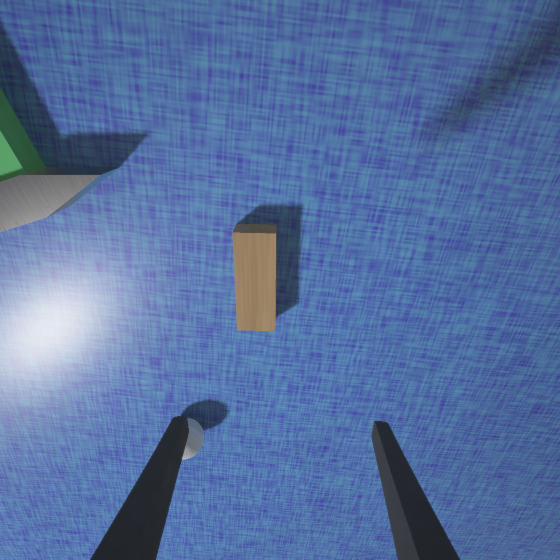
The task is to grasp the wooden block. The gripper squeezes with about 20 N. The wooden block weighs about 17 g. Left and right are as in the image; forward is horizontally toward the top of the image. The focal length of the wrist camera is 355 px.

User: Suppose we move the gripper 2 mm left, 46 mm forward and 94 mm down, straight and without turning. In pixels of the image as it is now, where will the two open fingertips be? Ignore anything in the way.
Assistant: [217, 227] and [342, 230]

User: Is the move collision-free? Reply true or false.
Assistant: true

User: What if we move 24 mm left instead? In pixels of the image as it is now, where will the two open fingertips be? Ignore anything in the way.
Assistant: [125, 422] and [309, 427]

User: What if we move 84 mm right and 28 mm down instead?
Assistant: [390, 375] and [547, 378]

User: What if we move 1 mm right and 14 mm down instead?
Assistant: [197, 395] and [366, 399]

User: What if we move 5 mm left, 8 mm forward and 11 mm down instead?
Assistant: [180, 387] and [357, 391]

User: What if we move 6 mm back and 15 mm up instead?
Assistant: [179, 472] and [380, 477]

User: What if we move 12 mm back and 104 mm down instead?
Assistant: [229, 308] and [336, 310]
